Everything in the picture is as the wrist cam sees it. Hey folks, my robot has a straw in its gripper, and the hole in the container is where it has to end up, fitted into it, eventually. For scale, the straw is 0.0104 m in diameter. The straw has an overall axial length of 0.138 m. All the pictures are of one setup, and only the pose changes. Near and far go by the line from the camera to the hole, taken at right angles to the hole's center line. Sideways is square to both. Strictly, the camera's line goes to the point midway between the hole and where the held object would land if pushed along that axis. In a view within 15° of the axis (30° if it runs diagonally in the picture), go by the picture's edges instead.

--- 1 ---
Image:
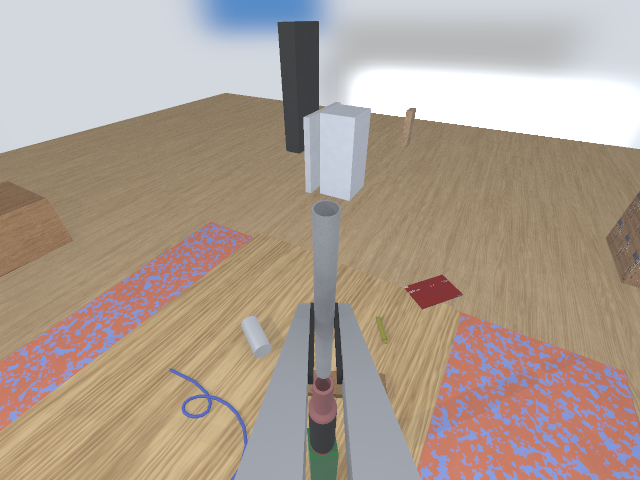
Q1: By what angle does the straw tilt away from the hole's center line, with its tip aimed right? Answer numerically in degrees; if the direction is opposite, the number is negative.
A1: 0
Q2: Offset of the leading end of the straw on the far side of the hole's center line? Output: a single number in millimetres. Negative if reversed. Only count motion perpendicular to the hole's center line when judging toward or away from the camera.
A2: +2
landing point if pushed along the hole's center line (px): (323, 381)
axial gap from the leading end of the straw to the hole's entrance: 13 mm

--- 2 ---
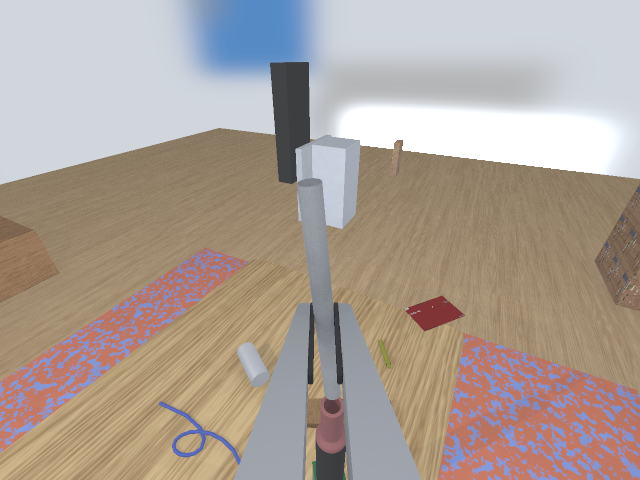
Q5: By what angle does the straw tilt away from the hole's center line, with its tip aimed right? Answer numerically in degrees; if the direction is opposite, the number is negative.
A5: +5
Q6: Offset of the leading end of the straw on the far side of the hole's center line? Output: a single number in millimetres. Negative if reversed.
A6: +2
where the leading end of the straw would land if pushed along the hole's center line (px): (332, 402)
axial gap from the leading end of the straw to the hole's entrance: 11 mm

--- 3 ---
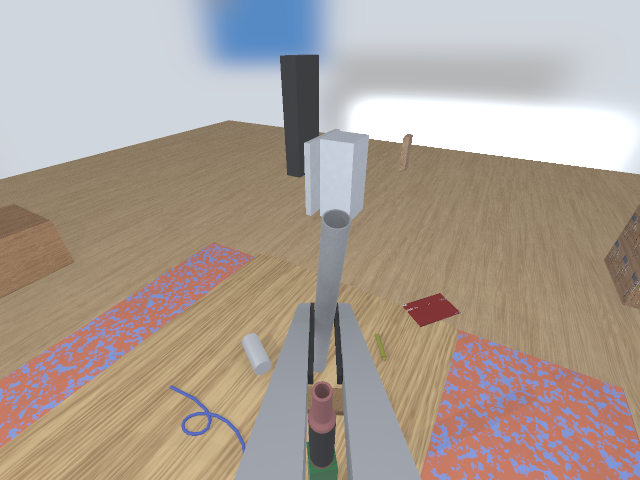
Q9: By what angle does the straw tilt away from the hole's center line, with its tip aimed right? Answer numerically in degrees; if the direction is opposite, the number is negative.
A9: -3
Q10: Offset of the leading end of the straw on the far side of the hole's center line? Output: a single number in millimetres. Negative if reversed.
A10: +3
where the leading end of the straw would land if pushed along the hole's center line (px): (318, 387)
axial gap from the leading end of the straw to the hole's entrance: 27 mm

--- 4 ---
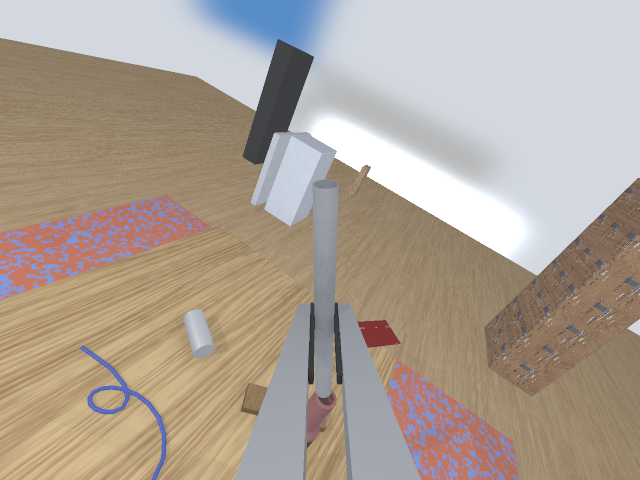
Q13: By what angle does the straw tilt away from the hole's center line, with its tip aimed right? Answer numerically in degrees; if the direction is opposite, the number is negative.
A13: +19
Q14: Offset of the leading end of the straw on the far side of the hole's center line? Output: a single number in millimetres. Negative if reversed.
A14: -3
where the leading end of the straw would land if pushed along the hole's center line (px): (319, 395)
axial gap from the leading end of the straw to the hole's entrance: 7 mm

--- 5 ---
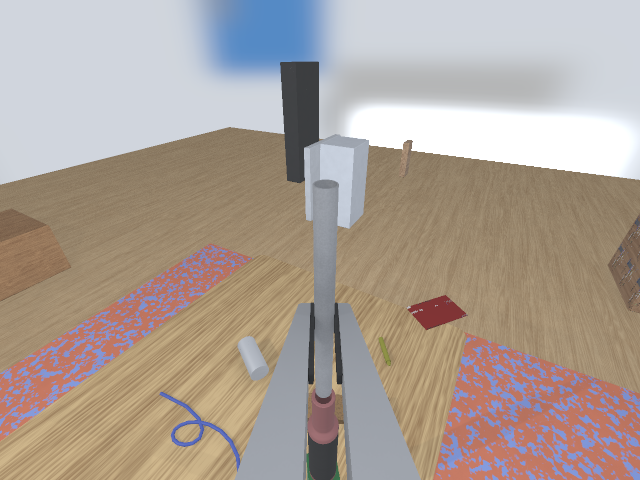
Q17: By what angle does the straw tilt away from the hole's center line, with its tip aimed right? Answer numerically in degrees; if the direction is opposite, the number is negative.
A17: 0
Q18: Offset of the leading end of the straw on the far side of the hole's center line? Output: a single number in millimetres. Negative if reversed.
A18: 0
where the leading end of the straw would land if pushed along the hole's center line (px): (323, 395)
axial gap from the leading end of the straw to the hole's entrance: 6 mm

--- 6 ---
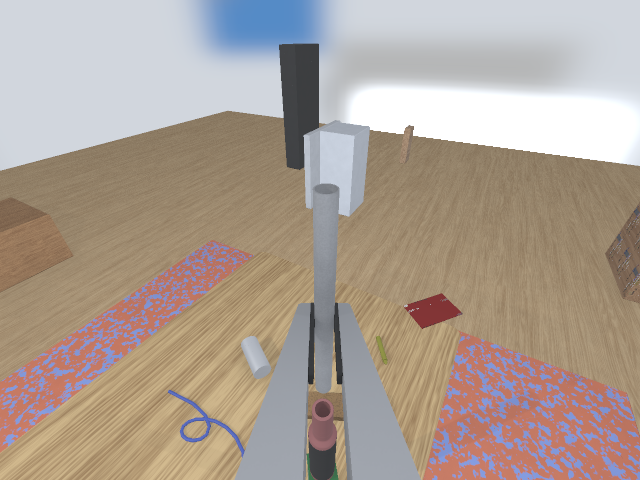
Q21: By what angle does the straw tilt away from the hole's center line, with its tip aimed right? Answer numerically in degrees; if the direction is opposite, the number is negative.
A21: 0
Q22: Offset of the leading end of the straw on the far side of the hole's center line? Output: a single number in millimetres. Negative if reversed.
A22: 0
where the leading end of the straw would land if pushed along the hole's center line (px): (323, 408)
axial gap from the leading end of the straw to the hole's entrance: 30 mm

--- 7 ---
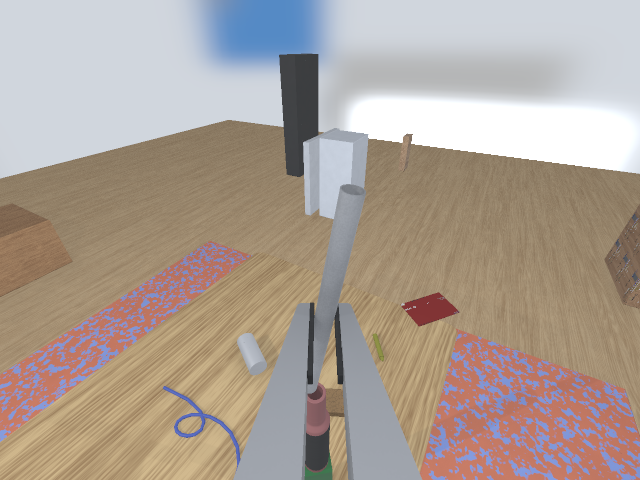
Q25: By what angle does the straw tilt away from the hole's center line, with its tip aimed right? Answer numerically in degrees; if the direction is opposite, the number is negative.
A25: -8
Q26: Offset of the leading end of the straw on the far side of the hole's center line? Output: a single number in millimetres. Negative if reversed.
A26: -7
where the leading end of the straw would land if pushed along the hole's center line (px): (309, 403)
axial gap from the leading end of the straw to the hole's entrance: 20 mm

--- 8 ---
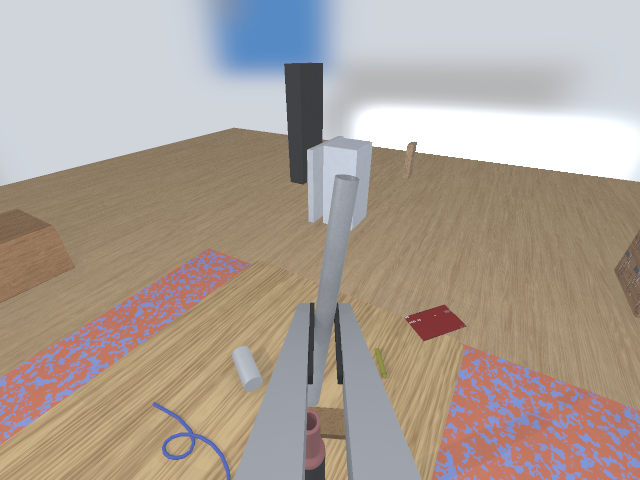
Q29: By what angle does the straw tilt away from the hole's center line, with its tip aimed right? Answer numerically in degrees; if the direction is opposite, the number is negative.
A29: -7
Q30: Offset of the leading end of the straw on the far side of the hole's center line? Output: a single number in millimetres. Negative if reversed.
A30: +4
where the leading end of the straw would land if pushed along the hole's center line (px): (311, 413)
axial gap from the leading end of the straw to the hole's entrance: 17 mm
